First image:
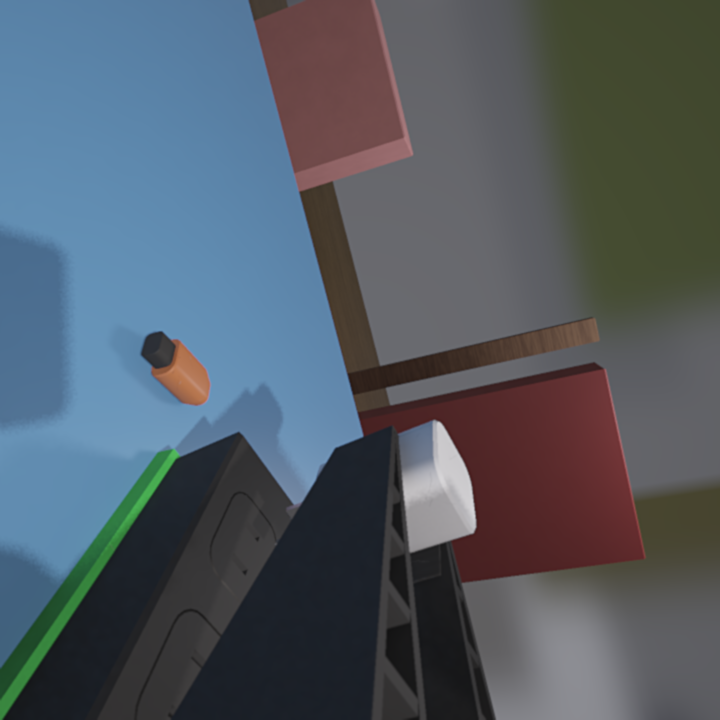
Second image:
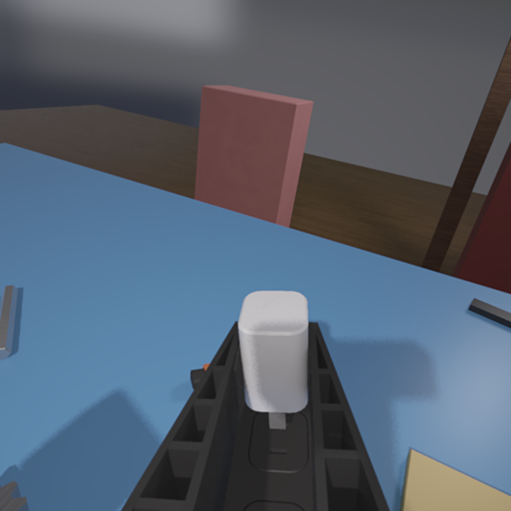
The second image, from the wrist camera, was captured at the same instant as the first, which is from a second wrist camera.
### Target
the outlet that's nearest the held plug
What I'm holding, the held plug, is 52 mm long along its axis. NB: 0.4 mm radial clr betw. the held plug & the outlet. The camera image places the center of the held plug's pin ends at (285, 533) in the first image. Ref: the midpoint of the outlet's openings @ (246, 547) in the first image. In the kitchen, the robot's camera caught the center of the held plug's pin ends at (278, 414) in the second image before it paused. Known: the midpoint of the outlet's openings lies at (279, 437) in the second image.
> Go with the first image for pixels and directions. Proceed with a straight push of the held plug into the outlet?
Yes. It's lined up and straight, so guide it straight in.
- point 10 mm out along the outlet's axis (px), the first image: (274, 537)
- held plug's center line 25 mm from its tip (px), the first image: (362, 505)
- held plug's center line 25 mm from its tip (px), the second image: (276, 368)
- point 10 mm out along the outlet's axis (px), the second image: (278, 421)
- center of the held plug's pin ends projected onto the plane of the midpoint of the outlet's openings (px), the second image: (279, 437)
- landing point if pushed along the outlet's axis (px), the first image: (246, 546)
